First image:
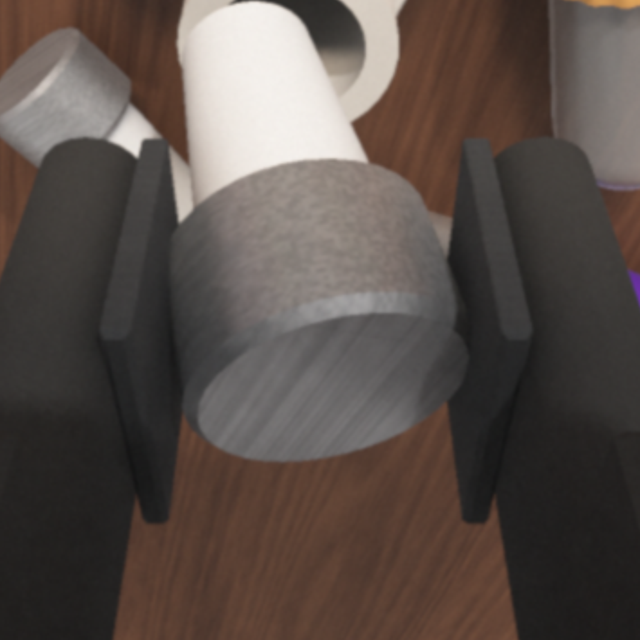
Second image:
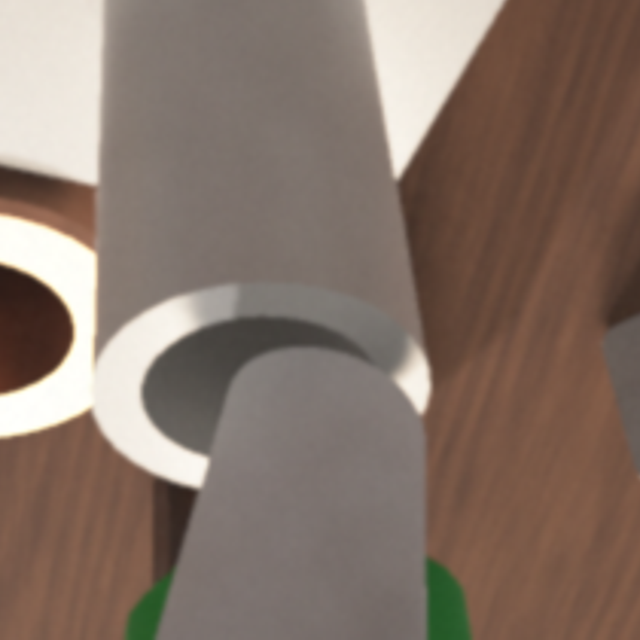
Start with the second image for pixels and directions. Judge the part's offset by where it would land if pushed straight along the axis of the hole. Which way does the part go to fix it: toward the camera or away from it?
Toward the camera, 0.7 mm.

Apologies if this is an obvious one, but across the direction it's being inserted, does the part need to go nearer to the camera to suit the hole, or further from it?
nearer

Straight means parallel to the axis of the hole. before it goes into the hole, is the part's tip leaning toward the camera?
no

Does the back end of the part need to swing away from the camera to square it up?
Yes

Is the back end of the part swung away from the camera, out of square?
No

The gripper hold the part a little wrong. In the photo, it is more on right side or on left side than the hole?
Right side

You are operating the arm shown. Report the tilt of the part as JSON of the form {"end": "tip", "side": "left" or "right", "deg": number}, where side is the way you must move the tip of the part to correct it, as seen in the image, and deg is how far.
{"end": "tip", "side": "left", "deg": 13}
